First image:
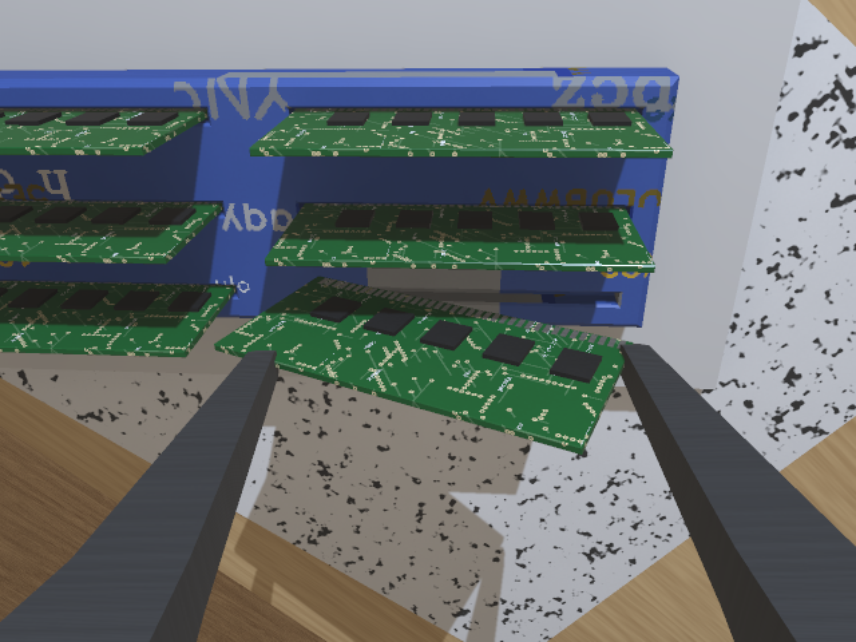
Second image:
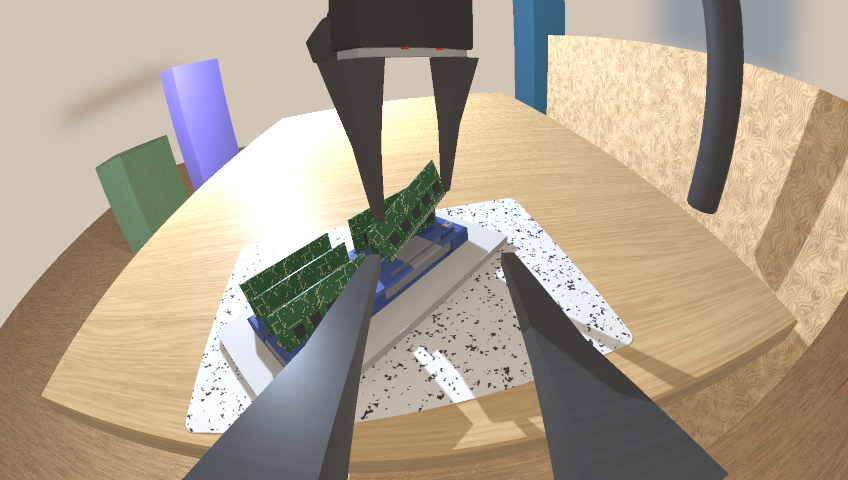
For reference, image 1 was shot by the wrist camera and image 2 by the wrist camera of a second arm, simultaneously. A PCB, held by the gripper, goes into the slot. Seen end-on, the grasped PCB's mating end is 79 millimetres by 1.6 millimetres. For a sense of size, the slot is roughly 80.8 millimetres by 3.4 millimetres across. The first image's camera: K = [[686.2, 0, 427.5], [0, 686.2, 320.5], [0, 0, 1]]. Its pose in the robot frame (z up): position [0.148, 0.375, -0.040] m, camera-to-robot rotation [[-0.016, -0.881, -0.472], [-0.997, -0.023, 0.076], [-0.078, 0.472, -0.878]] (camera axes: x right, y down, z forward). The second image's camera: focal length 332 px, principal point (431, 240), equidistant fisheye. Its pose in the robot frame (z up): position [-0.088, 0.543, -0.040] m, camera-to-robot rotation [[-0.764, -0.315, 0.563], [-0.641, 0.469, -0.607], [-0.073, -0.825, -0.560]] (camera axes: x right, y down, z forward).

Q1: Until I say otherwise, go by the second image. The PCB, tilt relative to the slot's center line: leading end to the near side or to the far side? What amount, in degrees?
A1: far side, 16.3°

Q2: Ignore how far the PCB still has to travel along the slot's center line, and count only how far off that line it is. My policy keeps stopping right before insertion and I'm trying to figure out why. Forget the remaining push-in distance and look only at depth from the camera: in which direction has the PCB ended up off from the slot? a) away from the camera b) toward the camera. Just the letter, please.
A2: a

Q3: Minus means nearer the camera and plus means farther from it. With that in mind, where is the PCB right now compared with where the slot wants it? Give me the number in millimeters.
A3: +4.7 mm

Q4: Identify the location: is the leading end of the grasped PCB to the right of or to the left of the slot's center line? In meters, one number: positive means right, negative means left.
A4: -0.0040

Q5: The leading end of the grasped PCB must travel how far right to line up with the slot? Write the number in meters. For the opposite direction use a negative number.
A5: 0.0040

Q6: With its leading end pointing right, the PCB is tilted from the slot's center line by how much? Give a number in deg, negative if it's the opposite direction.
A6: 15.6

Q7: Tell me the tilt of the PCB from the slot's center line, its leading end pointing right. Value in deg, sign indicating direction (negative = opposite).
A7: 15.6
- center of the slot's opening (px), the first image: (460, 296)
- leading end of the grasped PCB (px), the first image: (460, 308)
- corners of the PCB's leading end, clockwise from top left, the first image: (324, 276), (625, 340), (624, 346), (325, 282)
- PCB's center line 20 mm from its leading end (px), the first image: (420, 348)
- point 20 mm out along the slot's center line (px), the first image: (457, 334)
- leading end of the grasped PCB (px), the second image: (419, 226)
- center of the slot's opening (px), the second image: (426, 248)
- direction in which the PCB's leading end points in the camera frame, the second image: [0.31, 0.58, 0.75]
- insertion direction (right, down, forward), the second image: [0.07, 0.83, 0.56]
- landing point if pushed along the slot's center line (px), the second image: (421, 245)
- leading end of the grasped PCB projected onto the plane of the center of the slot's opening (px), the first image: (463, 275)

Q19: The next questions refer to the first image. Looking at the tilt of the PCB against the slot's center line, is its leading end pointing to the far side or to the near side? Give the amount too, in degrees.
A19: near side, 1.5°
